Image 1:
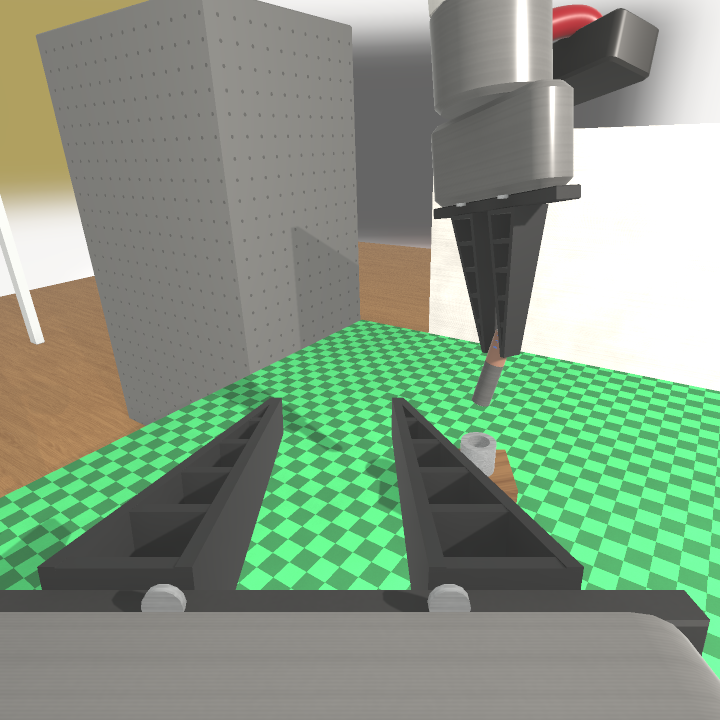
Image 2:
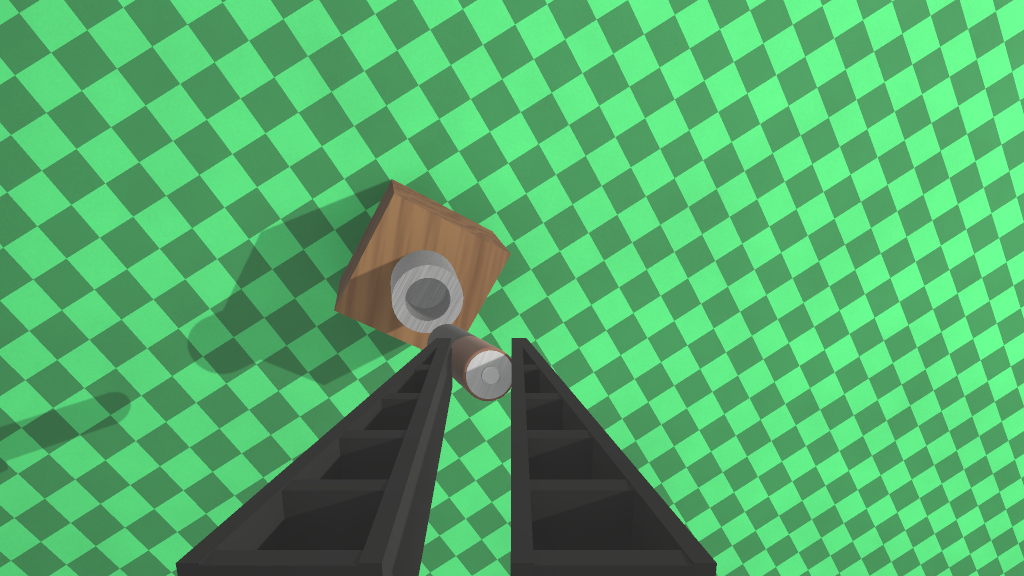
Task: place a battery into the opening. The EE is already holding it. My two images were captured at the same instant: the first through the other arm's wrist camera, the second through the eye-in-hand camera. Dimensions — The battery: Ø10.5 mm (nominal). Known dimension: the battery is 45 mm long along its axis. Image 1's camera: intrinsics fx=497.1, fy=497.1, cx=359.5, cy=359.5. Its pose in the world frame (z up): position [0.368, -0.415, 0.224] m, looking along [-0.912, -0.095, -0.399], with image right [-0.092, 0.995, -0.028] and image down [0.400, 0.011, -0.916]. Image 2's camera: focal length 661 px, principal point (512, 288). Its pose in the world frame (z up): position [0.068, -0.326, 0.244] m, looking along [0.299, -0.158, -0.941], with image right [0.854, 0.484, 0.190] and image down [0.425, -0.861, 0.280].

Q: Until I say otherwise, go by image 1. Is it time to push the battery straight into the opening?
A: Not yet. Swing the battery's back end 14° to the left and 4° nearer to the camera, pivoting on its tip. Move the battery 4.1 mm further from the camera. Then slide it straight in.
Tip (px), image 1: (480, 402)
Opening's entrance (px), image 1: (478, 441)
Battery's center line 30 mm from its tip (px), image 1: (497, 355)
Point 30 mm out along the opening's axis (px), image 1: (482, 397)
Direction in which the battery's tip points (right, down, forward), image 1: [-0.22, 0.90, 0.39]
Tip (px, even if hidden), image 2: (447, 344)
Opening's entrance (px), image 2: (427, 299)
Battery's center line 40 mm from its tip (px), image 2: (484, 371)
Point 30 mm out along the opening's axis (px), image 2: (436, 334)
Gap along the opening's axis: 28.9 mm
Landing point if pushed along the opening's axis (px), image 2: (437, 309)
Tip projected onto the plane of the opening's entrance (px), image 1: (477, 444)
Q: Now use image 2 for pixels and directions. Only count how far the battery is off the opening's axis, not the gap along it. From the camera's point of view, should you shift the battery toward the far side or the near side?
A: The near side
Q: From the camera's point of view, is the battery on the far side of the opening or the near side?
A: The far side
